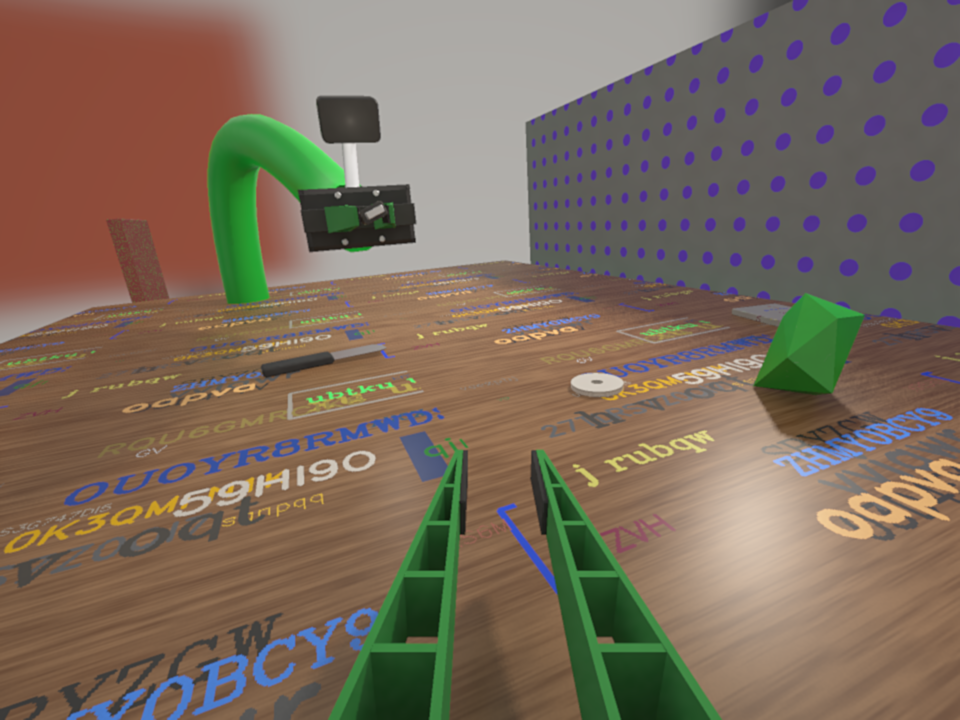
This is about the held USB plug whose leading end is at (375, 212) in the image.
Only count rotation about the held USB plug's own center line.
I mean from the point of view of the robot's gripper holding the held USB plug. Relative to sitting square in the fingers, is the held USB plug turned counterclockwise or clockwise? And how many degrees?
Clockwise, 22°
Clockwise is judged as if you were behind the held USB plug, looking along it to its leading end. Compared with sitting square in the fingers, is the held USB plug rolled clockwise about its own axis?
Yes
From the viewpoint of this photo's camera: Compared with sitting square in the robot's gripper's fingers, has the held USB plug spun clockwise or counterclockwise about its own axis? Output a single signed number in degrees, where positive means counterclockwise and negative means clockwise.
22
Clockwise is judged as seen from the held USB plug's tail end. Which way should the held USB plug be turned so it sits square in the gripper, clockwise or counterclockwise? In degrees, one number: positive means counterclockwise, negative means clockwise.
22
